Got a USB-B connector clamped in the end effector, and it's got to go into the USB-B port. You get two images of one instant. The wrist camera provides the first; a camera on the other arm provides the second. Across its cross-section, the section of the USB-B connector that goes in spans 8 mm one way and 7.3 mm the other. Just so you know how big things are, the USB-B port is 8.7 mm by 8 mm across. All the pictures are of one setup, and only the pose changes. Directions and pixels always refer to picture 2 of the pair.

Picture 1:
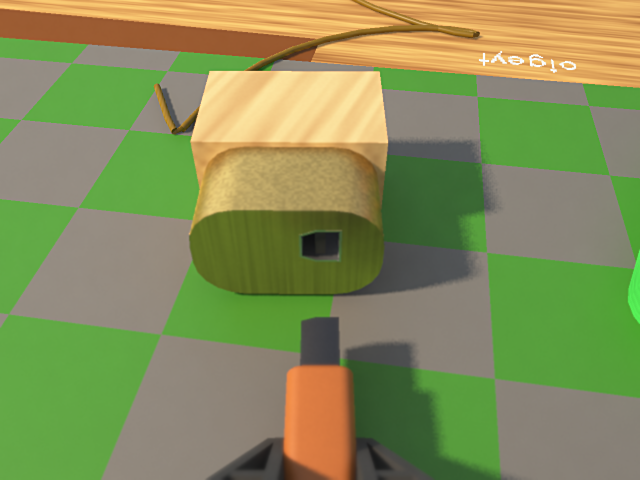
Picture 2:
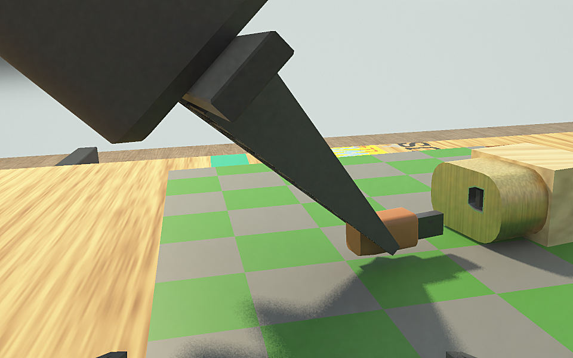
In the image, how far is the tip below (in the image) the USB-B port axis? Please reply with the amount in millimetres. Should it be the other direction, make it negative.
+5.9

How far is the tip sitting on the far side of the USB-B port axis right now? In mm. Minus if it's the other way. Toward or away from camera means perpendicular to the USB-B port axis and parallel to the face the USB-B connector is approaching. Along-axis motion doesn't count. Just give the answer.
+2.3

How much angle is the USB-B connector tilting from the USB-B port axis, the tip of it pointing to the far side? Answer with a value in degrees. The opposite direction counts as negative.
+0.1

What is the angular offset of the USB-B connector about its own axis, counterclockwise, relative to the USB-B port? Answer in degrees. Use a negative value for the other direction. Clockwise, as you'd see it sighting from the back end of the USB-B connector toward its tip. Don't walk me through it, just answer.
0.0
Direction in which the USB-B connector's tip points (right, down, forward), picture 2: [0.94, -0.13, 0.32]

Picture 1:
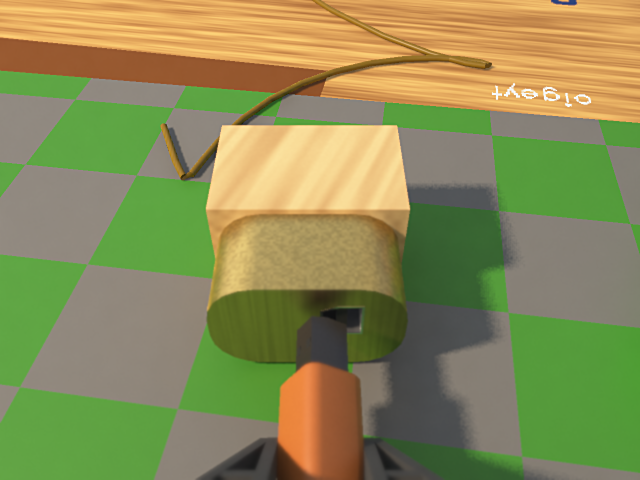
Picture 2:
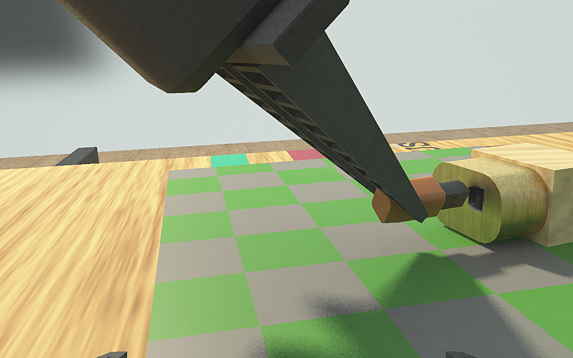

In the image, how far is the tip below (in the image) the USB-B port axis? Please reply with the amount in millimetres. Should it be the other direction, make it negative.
-3.2

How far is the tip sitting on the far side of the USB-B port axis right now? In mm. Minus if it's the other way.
+3.6

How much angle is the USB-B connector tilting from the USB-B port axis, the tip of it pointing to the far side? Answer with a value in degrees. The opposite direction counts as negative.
0.0

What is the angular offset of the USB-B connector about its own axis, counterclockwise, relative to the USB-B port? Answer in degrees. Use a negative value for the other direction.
-31.8
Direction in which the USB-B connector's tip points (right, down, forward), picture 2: [0.94, -0.12, 0.31]

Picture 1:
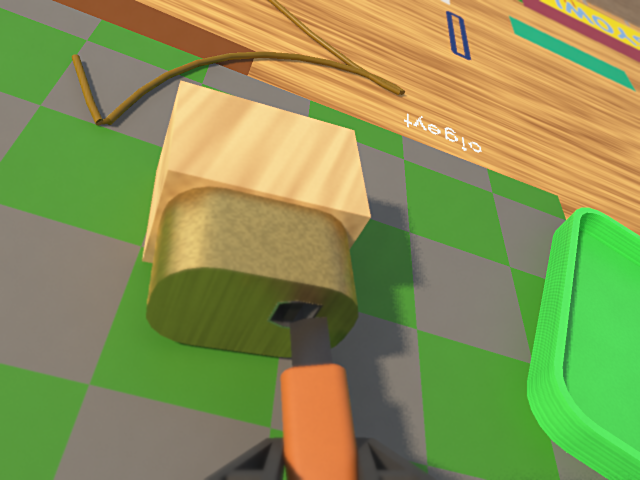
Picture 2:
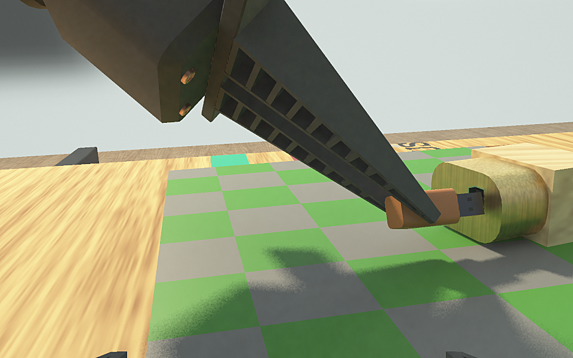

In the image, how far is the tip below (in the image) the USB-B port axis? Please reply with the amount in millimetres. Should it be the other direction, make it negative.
+2.1

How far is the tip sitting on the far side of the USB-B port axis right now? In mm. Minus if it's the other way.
-2.8

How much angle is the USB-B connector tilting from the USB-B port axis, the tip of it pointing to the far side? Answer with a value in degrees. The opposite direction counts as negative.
+0.6

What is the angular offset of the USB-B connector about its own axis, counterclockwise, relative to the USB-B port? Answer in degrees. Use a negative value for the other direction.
+22.3
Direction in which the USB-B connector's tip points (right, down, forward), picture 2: [0.95, -0.06, 0.32]

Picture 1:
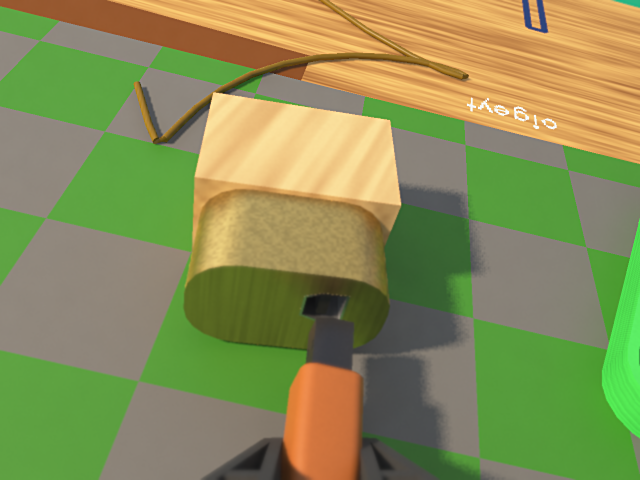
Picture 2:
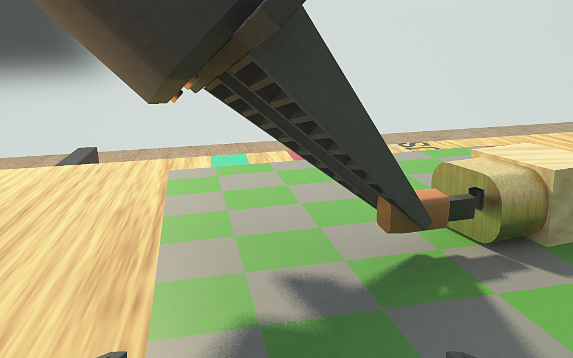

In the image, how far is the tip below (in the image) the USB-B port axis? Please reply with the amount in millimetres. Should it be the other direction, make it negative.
+1.8

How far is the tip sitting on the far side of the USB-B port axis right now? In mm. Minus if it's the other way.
-1.1

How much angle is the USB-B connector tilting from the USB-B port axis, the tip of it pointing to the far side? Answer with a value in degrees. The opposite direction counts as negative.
-4.0

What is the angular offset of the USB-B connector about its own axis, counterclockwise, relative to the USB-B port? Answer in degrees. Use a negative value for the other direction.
-5.6
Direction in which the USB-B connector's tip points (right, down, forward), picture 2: [0.97, -0.09, 0.24]

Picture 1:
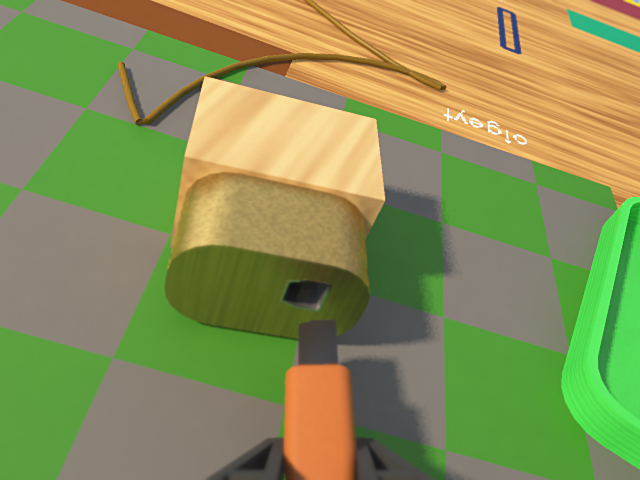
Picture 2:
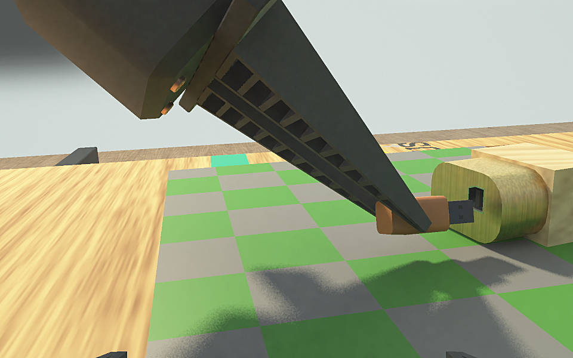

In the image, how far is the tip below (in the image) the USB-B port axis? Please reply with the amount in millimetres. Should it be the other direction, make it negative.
+4.0

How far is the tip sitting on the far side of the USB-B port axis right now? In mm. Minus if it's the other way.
-2.2

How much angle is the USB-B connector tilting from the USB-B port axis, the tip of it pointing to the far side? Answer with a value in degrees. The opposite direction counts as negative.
+1.6

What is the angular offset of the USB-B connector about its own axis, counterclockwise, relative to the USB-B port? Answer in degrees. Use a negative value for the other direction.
+16.3
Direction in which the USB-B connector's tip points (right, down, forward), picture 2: [0.94, -0.04, 0.33]
